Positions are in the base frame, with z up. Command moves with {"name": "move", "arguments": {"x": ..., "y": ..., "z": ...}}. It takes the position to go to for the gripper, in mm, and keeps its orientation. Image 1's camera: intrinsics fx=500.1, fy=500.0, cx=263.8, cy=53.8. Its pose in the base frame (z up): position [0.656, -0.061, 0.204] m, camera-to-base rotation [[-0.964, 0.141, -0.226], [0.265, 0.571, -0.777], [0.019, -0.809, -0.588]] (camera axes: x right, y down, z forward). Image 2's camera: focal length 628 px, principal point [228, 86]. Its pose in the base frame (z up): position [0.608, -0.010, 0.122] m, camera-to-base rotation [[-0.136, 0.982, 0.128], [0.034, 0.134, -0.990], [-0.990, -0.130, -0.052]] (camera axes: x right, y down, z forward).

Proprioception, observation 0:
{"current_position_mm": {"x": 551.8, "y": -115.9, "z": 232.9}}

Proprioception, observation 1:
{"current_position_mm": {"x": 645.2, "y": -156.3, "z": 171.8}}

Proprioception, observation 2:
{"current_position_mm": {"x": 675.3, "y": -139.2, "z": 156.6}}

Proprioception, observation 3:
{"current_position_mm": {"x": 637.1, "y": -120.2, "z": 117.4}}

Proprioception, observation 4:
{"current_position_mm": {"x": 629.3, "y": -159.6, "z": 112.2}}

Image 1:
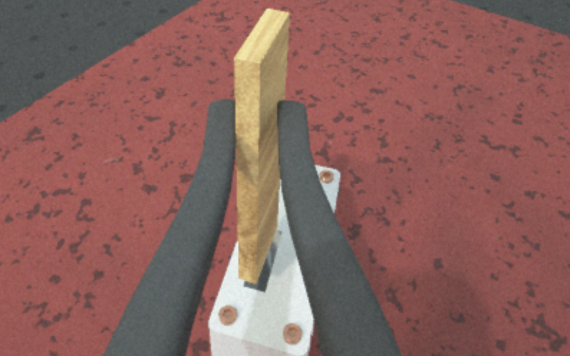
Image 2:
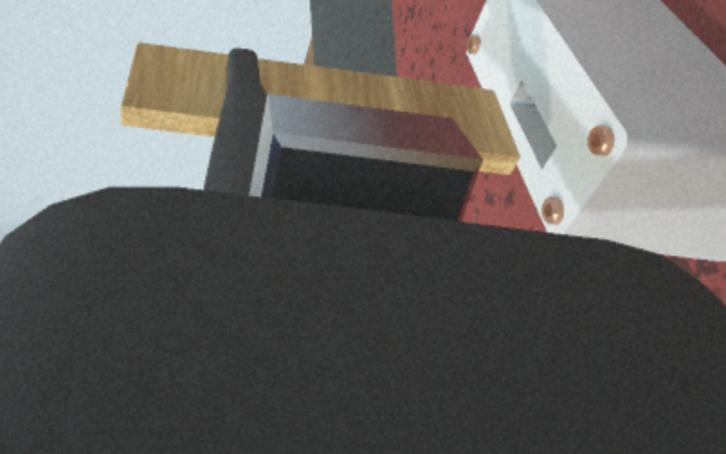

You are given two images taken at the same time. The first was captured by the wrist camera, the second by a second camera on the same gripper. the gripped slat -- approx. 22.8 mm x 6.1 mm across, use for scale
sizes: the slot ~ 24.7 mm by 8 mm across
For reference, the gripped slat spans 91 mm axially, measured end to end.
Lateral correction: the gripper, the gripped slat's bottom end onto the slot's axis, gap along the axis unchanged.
{"name": "move", "arguments": {"x": 626.8, "y": -162.0, "z": 112.2}}

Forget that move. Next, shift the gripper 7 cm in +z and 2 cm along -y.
{"name": "move", "arguments": {"x": 629.3, "y": -179.6, "z": 182.2}}
